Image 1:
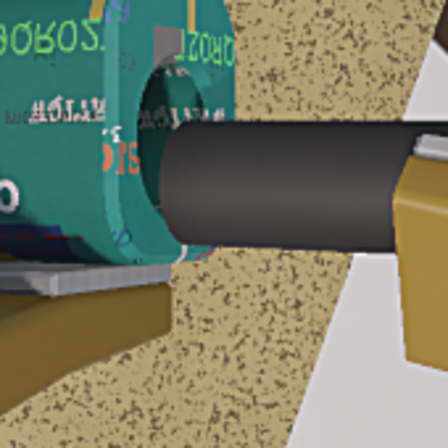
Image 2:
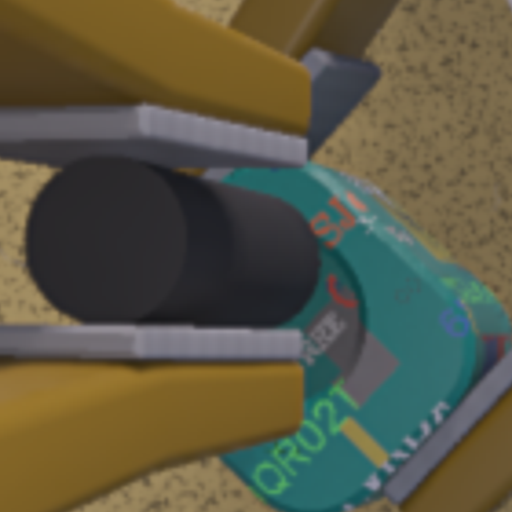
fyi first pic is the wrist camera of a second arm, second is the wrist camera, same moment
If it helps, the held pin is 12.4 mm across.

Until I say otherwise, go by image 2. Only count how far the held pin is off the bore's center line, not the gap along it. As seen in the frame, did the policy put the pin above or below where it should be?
Above
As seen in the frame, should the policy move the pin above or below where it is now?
Below
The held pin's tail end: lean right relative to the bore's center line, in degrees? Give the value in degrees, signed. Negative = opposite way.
-1
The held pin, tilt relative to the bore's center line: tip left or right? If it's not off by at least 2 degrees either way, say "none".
none
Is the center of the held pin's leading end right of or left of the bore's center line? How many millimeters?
left, 1.0 mm
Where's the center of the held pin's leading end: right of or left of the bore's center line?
left
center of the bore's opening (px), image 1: (181, 139)
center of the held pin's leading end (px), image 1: (190, 182)
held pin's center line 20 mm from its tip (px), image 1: (380, 187)
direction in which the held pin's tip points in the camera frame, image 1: [-0.88, -0.02, 0.48]
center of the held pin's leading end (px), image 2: (253, 262)
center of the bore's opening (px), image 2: (271, 320)
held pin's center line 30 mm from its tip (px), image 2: (147, 247)
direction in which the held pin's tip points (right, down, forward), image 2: [0.24, 0.00, 0.97]
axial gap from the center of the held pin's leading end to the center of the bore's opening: 2.7 mm
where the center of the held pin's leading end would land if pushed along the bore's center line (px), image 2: (260, 263)
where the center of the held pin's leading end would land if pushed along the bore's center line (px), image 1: (166, 182)
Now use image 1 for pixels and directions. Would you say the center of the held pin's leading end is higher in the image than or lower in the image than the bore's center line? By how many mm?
lower, 4.2 mm
